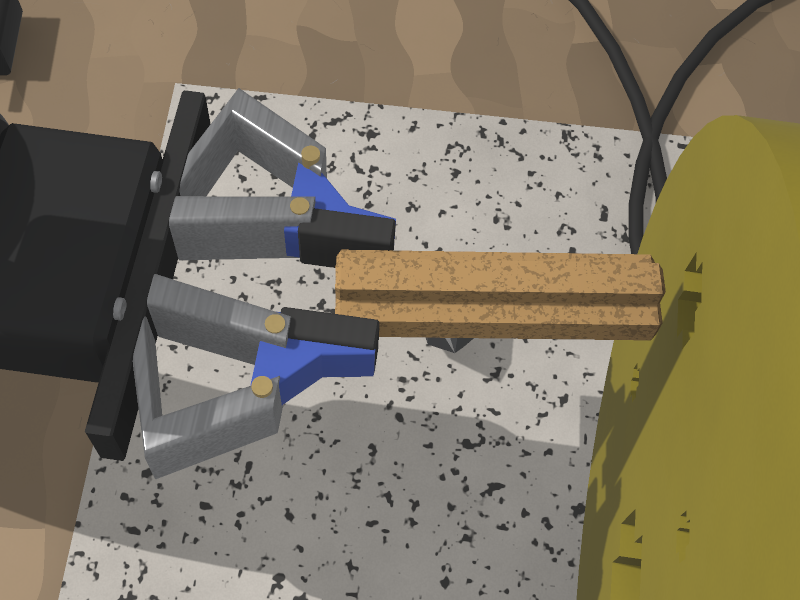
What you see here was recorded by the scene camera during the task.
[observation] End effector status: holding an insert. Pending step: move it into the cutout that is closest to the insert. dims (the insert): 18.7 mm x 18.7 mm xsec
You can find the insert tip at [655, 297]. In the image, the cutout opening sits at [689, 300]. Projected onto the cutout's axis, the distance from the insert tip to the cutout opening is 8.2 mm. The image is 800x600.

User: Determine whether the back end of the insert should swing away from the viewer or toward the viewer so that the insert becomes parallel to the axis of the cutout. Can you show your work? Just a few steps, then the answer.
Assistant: If it were straight, the insert would be seen about 78° from end-on
It's seen about 75° from end-on
Its back end leans 78 - 75 = 3° toward the viewer, so its leading end points away from the viewer
Answer: away
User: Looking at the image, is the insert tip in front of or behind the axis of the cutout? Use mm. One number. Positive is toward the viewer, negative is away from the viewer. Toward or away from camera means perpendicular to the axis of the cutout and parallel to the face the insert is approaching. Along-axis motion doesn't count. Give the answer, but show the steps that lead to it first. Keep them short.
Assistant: Leading end at [655, 297], cutout at [689, 300]
Gap along the axis ≈ 8.2 mm
Pushed straight in, it lands at [690, 302]
Its miss has a component of 1.0 px toward the viewer
Scale that way ≈ 1.01 px/mm
Offset = 1.0 / 1.01 = 1.0 mm
Answer: 1.0
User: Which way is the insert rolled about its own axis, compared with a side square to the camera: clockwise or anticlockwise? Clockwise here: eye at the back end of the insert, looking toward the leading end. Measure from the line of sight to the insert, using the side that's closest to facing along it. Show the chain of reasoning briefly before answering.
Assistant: Across its leading end, its midline runs from [651, 267] to [659, 328]
Square to the camera, that would run from [656, 262] to [655, 332]
So it's rolled about 28° anticlockwise
Answer: anticlockwise
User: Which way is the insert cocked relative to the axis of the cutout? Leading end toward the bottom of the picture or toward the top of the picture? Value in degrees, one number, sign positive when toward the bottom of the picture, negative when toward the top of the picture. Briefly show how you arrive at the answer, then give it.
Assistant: Leading end at [655, 297]
50 mm back along its center line: [444, 294]
If it were straight, that would be at [445, 268]
The difference has a component of 25.4 px toward the bottom of the picture
At about 4.24 px/mm, that's 25.4 / 4.24 = 6.0 mm
Its back end leans asin(6.0 / 50) = 7° that way, so its leading end points toward the top of the picture
Answer: -7
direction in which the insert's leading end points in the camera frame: [1.00, 0.01, 0.04]
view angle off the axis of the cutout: 77 deg
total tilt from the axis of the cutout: 8 deg
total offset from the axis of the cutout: 1.0 mm
